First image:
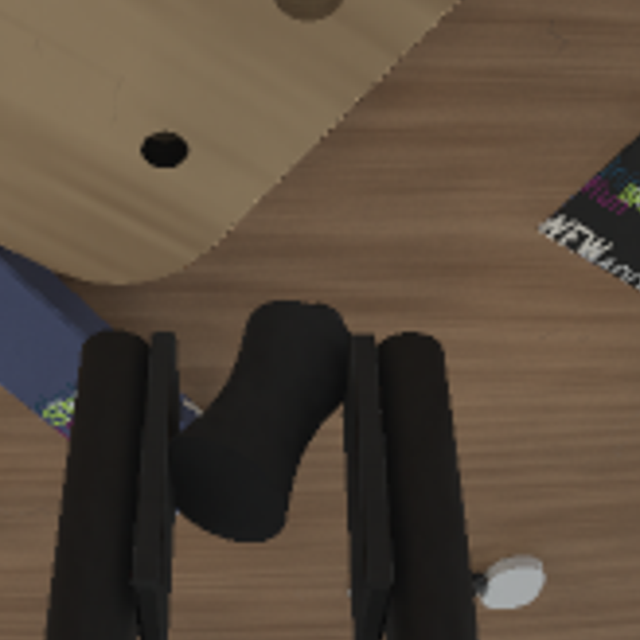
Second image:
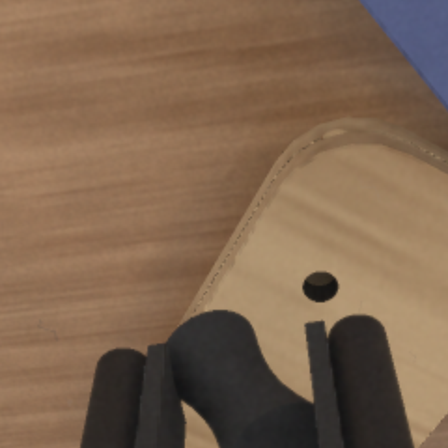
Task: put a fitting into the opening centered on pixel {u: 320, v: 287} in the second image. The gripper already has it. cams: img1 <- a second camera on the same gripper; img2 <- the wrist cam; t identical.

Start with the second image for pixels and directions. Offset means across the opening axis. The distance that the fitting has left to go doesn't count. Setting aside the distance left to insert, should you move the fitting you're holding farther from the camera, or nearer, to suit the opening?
Farther
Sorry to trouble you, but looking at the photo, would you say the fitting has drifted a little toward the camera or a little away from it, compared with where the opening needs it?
toward
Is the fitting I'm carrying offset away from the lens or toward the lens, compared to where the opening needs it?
It's offset toward the lens.
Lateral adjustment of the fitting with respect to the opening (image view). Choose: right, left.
Right
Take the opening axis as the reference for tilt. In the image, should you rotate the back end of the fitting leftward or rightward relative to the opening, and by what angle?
Leftward, 27.1°
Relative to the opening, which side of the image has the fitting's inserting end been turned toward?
Left
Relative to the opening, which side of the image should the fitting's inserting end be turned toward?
Right
